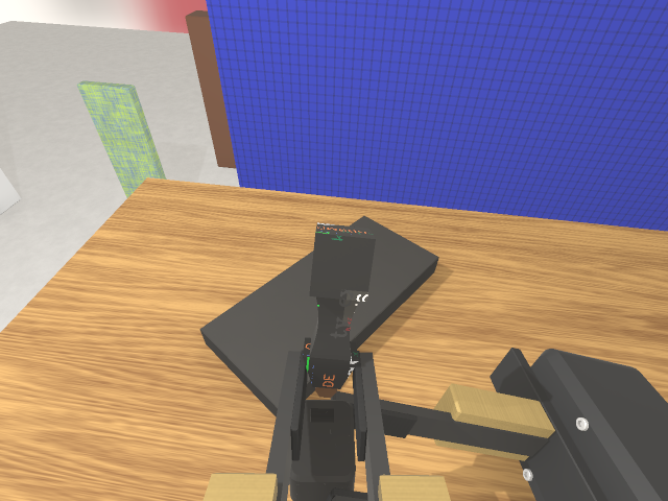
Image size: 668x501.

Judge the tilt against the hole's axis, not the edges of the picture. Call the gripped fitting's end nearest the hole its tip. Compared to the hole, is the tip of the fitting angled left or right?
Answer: Left.

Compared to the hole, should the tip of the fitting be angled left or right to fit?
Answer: Right.

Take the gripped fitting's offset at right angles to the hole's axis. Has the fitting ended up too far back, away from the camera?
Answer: Yes

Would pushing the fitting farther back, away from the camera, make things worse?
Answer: Yes

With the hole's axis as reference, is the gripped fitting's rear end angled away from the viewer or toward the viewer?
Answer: away

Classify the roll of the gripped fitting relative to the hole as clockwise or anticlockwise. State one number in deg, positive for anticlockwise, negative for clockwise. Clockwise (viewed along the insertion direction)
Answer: 0

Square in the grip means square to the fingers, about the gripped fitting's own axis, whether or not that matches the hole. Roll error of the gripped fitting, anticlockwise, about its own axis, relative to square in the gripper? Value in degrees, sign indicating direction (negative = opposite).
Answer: 1

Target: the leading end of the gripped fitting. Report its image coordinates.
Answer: (325, 395)

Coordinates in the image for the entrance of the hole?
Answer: (322, 415)

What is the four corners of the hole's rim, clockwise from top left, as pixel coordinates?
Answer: (310, 408), (334, 408), (333, 422), (309, 422)

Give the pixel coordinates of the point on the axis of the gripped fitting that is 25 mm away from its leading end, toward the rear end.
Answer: (332, 333)

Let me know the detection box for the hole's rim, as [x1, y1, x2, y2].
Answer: [309, 408, 334, 422]

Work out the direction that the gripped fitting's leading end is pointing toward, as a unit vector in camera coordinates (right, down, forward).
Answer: [-0.11, 0.96, 0.26]

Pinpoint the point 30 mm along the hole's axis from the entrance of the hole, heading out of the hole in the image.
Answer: (322, 355)

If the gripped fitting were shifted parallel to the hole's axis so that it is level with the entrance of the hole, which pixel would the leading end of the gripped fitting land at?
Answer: (325, 402)
